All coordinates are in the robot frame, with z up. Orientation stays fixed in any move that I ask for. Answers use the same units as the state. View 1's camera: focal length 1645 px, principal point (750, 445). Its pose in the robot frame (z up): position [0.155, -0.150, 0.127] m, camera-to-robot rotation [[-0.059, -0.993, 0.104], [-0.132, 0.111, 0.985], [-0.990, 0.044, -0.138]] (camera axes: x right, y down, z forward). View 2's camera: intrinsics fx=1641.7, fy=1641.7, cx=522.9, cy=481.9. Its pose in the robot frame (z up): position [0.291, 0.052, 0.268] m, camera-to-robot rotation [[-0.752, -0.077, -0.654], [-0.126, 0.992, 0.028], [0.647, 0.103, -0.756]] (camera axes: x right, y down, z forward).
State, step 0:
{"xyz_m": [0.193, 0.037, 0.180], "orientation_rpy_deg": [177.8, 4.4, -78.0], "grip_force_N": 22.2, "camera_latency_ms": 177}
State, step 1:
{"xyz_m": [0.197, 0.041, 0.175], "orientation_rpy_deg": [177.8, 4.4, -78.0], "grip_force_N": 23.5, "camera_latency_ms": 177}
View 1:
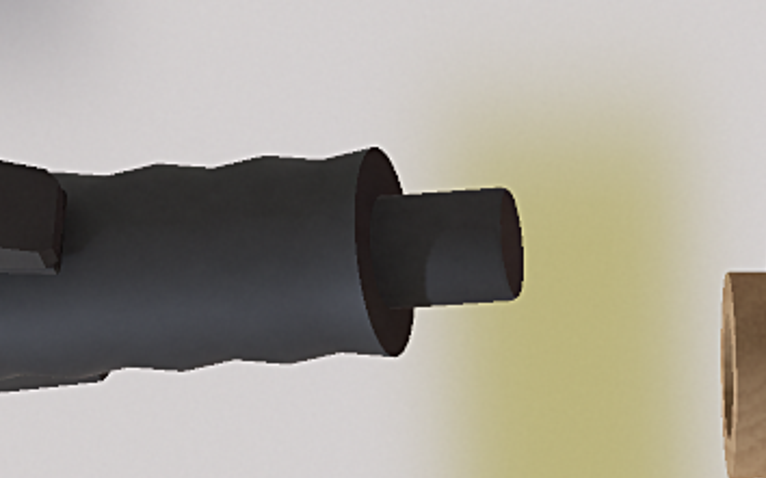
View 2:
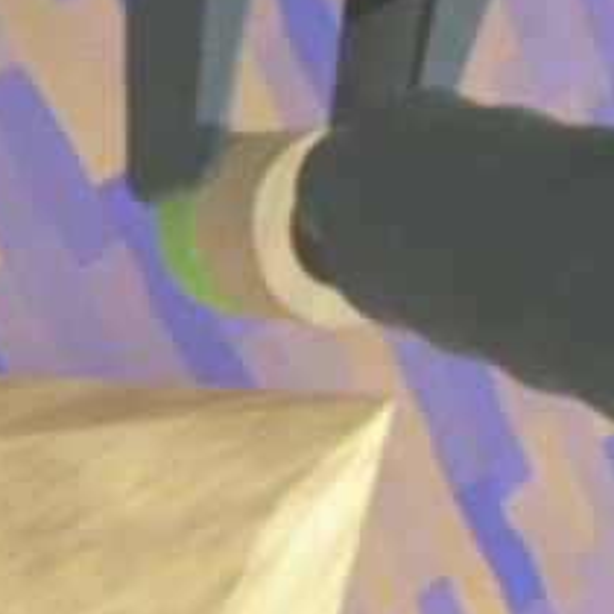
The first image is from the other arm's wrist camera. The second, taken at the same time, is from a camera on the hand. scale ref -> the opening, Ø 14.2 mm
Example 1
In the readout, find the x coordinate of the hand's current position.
0.197

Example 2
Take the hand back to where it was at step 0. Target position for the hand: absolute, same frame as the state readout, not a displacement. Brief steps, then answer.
Now at [0.197, 0.041, 0.175]
Move by [-0.004, -0.004, 0.005]
x: 0.197 - 0.004 = 0.193
y: 0.041 - 0.004 = 0.037
z: 0.175 + 0.005 = 0.180
Answer: [0.193, 0.037, 0.180]
